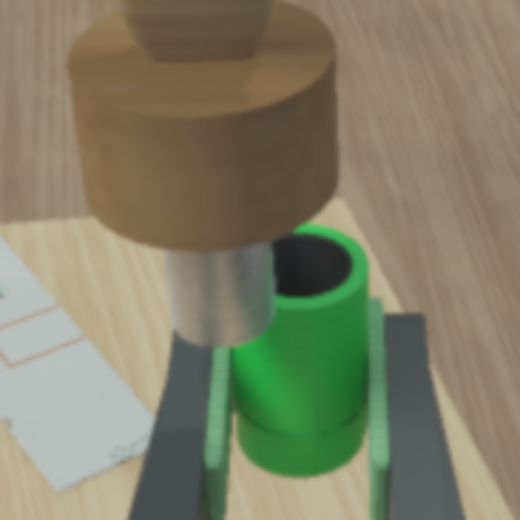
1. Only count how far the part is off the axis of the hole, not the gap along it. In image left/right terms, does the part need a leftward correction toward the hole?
No

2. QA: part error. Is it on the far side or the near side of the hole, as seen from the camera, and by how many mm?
Near side, 11 mm

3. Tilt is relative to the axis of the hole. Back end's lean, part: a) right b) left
b

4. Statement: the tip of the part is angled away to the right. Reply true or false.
true

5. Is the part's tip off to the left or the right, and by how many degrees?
The right, 2°
